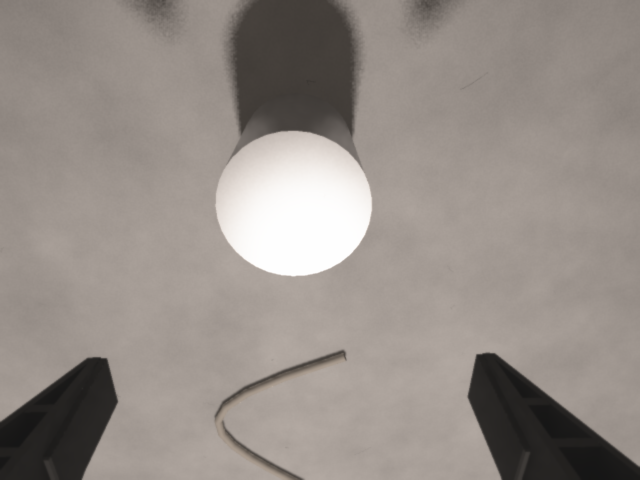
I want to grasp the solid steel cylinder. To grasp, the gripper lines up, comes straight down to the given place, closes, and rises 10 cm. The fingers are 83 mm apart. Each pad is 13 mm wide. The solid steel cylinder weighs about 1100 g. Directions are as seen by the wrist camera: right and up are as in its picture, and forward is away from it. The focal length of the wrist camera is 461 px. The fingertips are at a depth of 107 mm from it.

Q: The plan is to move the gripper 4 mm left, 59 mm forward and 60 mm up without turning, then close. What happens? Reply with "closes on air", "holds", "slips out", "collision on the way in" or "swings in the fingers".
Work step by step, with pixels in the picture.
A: Open fingertips: [176, 162] and [407, 162]
Their height above the table: 46 mm
Way in: clear.
The fingers overlap it by 23 mm from their tips.
Width at the pads: 49 mm
Once gripped, the pads press on it about 5° from head-on.
Weight: about 1100 g
Center of mass: [296, 174], 8 mm horizontally from the middle of where it's gripped
The pads can hold that.
Answer: holds

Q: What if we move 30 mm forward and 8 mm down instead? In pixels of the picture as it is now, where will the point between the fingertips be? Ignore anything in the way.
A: [299, 374]

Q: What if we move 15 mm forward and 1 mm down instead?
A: [297, 364]

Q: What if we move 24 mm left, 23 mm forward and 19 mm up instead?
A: [213, 284]

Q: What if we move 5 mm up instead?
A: [294, 355]
